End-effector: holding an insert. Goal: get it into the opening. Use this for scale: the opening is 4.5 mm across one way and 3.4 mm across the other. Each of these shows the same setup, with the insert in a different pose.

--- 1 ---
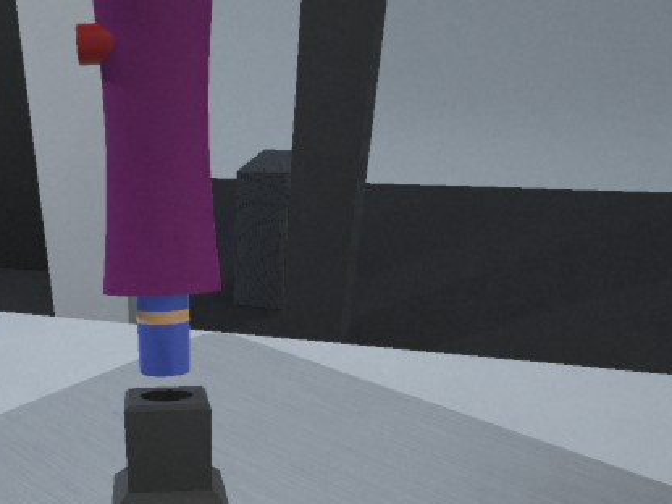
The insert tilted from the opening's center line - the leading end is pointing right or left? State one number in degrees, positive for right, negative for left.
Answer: 0

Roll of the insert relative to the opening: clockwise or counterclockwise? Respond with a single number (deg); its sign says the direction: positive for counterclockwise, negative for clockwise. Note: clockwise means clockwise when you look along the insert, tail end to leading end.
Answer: 0

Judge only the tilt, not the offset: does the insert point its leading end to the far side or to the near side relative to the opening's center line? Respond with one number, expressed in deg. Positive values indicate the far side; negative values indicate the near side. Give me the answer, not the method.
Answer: 0
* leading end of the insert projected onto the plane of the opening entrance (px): (165, 395)

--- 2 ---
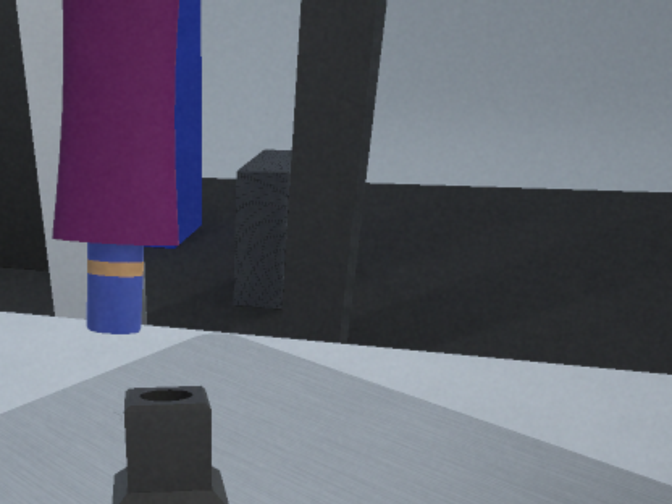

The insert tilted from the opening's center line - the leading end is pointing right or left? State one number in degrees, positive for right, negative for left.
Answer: -5

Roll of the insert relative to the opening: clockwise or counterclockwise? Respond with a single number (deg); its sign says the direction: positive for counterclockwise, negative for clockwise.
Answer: -1
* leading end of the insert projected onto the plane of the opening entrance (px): (118, 405)

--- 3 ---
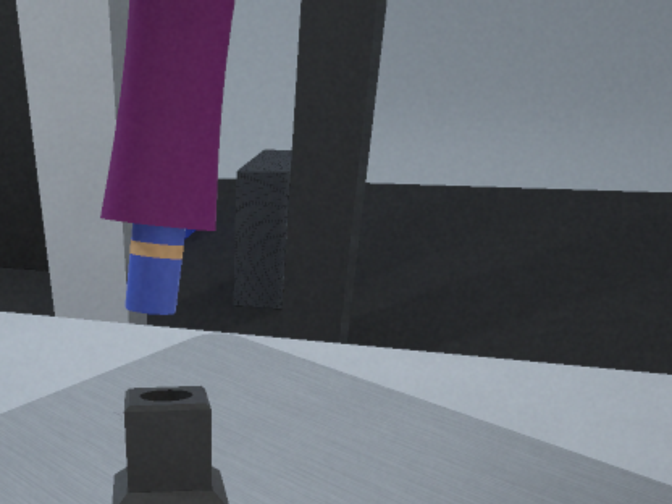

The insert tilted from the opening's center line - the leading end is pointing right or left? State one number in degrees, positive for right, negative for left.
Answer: -8

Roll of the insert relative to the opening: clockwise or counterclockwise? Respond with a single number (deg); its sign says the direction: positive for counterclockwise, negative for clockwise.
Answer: 19

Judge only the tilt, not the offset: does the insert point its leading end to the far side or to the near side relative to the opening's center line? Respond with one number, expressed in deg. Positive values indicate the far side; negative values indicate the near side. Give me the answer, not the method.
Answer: -1
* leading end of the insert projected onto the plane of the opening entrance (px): (153, 395)

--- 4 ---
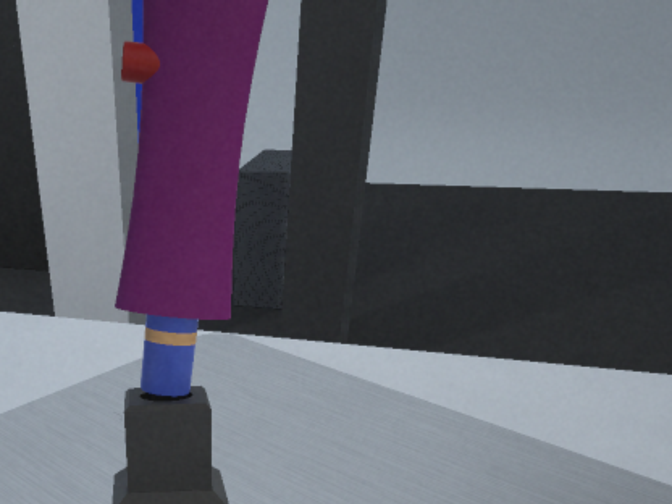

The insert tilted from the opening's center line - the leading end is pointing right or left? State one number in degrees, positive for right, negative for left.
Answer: -7

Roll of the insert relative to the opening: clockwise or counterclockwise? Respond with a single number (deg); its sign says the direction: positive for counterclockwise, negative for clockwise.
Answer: 0

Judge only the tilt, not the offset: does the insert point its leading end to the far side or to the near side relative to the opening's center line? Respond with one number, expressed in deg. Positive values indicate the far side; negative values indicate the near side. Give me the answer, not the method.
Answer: 1
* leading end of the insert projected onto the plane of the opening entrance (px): (165, 395)

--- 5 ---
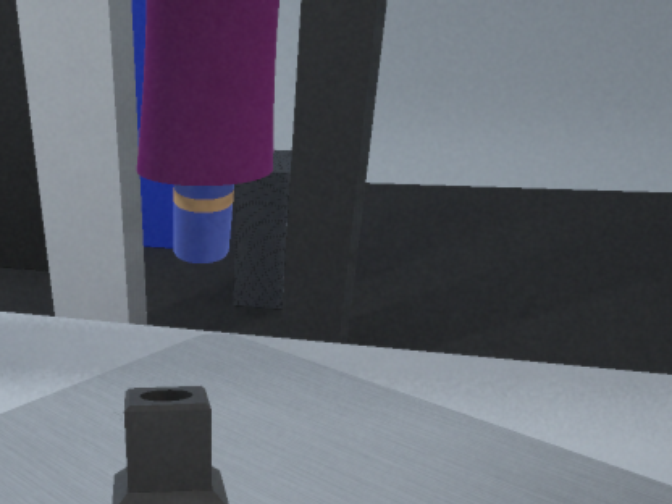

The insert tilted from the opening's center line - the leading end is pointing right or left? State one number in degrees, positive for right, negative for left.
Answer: -2

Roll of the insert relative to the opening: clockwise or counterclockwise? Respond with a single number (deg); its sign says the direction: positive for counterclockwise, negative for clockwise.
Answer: 0

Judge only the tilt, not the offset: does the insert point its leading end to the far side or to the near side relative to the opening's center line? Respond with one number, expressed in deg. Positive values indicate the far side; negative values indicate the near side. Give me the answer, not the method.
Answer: 30
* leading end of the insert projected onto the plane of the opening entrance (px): (202, 398)

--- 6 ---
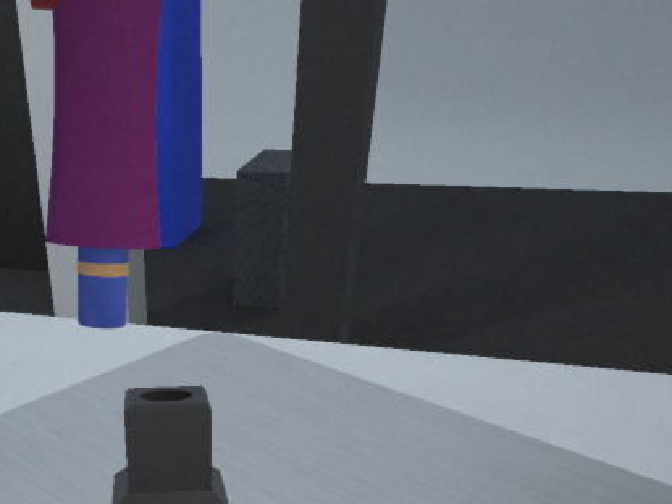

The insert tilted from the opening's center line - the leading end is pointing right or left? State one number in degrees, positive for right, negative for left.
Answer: -5

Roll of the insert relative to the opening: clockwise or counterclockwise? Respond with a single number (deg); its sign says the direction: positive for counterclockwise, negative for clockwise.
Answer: 0

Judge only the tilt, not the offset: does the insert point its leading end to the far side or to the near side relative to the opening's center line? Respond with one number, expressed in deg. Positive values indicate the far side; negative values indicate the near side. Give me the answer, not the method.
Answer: 3
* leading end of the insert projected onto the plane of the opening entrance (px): (105, 385)

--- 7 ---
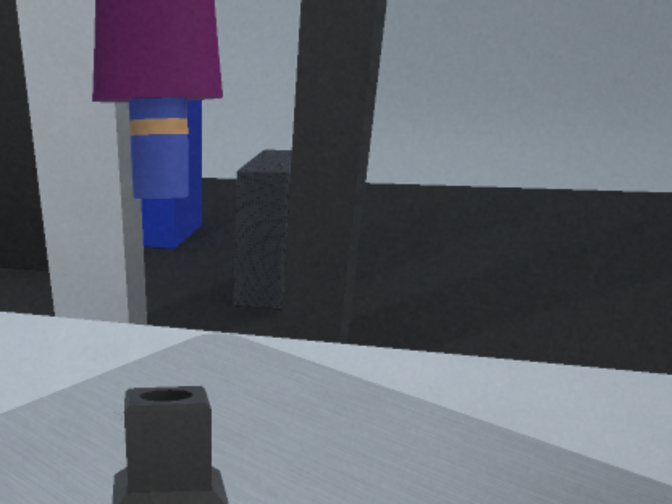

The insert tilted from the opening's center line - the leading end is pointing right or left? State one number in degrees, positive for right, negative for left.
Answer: 0

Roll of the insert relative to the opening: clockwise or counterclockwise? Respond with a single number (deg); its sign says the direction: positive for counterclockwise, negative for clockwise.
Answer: 0

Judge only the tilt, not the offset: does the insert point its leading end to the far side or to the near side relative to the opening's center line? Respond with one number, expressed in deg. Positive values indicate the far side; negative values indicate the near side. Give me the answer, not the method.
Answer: 0
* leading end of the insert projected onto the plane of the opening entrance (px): (166, 395)

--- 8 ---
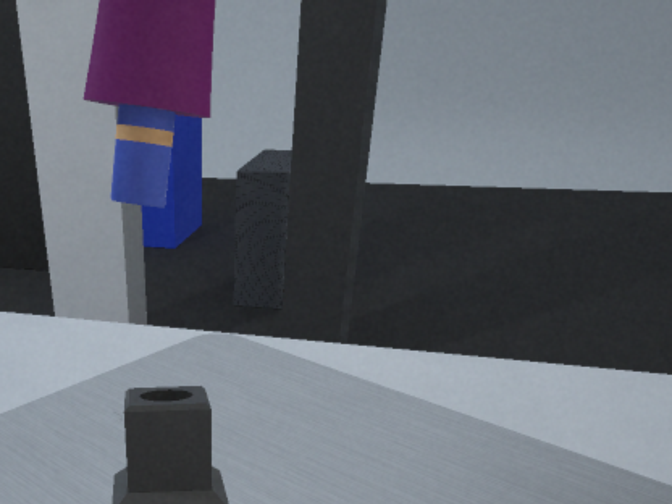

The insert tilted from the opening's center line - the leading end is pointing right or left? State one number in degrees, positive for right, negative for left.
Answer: -9

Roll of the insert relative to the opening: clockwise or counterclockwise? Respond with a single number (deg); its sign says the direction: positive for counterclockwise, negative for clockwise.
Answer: 1

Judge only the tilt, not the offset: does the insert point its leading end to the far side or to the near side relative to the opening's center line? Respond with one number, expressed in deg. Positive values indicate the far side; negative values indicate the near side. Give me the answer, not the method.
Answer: 0
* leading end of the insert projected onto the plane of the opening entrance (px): (145, 392)
